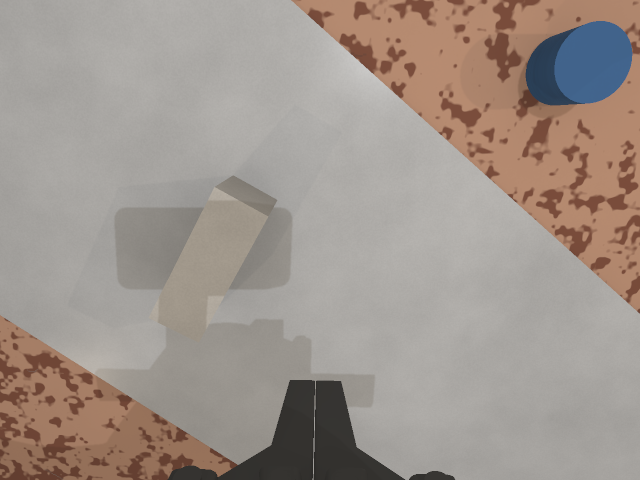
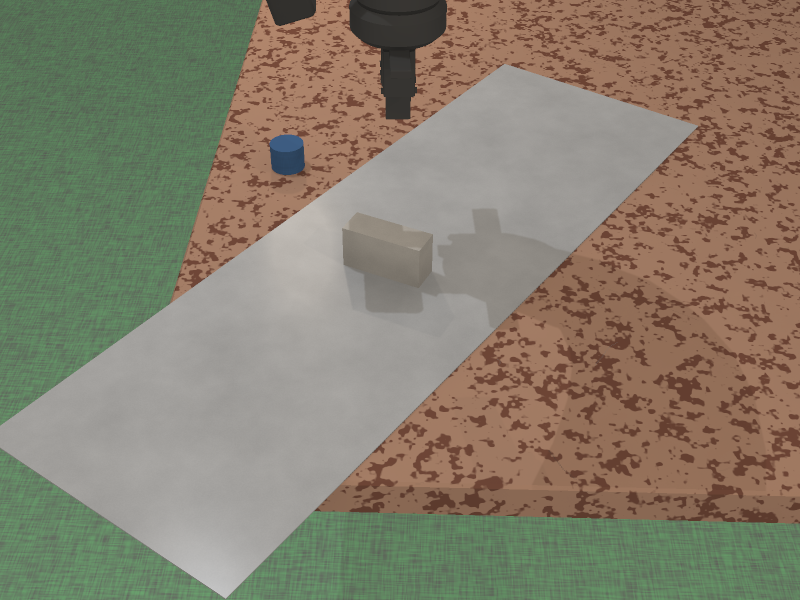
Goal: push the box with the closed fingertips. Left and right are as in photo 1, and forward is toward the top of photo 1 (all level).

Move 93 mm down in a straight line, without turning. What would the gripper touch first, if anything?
Nothing
